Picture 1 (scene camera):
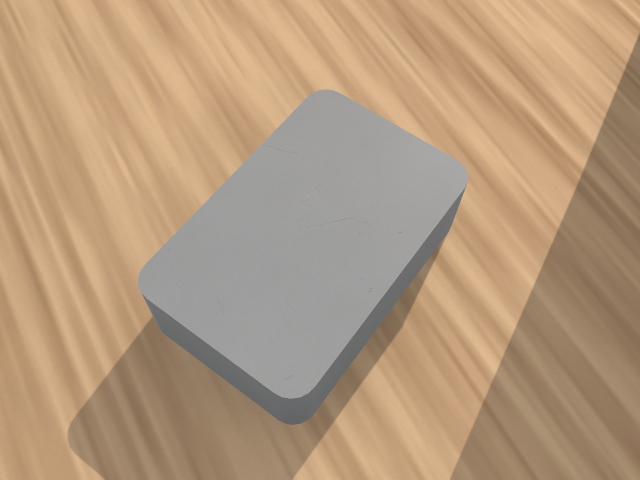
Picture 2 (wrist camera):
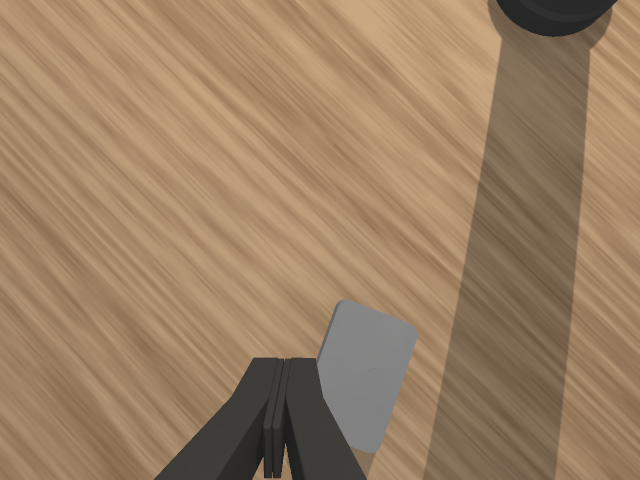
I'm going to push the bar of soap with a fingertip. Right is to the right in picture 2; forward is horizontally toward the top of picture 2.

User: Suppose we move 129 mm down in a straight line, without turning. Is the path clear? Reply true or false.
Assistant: true
